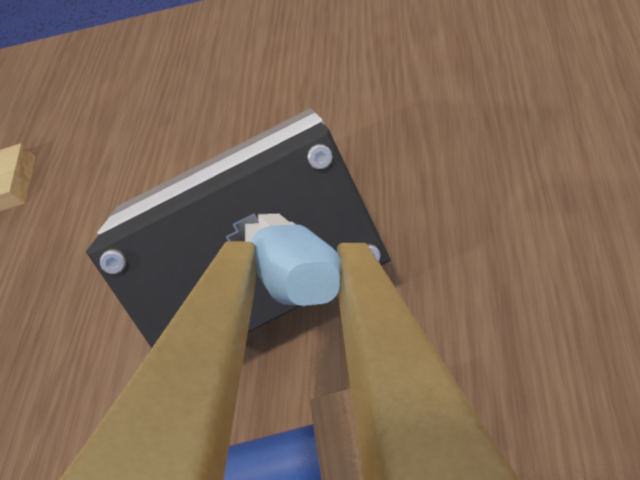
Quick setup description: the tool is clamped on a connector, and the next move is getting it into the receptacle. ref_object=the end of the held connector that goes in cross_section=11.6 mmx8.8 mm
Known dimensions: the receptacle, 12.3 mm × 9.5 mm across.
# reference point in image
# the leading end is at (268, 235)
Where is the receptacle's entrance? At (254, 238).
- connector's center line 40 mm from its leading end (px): (312, 282)
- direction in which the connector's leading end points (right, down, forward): [-0.29, -0.20, 0.93]
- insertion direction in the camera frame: [-0.14, -0.30, 0.95]
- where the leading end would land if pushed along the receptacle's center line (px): (266, 216)
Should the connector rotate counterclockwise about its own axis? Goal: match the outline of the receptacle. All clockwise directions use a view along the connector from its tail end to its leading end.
yes
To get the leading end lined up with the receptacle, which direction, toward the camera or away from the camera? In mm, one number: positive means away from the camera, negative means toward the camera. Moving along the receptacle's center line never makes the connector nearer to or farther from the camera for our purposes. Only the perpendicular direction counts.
5.8
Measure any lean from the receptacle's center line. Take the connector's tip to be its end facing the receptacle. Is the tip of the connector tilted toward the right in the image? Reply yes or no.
no
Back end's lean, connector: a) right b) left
a
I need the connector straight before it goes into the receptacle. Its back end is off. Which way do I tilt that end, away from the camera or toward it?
Away from the camera.
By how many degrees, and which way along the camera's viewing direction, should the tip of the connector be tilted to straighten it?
4° toward the camera
